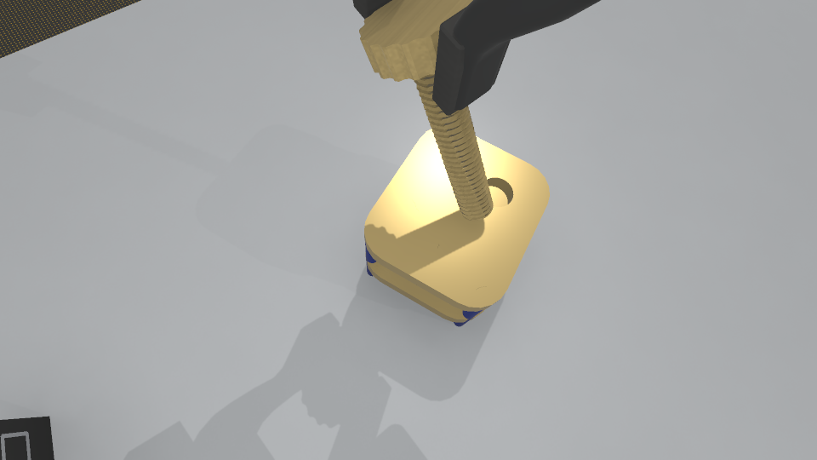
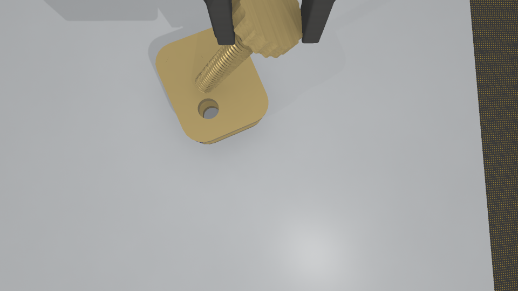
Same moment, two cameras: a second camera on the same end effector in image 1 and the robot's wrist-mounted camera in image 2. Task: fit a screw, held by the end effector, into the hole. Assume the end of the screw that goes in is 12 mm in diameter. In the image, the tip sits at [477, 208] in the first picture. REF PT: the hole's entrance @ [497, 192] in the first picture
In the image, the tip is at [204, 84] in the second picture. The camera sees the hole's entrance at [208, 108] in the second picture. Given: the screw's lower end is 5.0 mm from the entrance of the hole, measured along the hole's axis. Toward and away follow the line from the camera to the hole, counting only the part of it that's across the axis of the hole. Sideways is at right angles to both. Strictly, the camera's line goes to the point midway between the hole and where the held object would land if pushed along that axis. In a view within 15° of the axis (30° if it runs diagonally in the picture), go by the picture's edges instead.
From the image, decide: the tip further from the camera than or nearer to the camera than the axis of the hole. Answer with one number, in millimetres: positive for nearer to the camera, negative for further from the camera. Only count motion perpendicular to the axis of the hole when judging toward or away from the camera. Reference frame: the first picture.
13
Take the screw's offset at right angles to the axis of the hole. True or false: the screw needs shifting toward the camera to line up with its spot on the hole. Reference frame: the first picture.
False
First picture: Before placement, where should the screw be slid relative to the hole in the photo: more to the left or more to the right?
It should be slid more to the right.
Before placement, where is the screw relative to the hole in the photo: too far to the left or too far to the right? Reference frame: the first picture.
It's too far to the left.
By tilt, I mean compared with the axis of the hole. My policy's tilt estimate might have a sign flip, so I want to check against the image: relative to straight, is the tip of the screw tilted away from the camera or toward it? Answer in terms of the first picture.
The tip is tilted toward the camera.
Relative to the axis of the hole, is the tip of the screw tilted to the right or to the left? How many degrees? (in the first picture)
right, 28.5°
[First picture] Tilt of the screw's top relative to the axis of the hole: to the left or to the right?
left
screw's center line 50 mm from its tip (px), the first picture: [440, 87]
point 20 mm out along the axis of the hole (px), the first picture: [514, 163]
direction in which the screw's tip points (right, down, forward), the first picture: [0.32, 0.60, 0.73]
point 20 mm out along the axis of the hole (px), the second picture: [204, 101]
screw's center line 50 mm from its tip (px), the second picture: [246, 39]
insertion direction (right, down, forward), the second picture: [-0.10, 0.04, 0.99]
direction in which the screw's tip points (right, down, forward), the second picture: [-0.54, 0.18, 0.82]
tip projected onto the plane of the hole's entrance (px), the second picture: [205, 86]
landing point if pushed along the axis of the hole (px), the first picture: [473, 214]
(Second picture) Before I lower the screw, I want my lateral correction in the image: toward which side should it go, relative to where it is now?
The right.
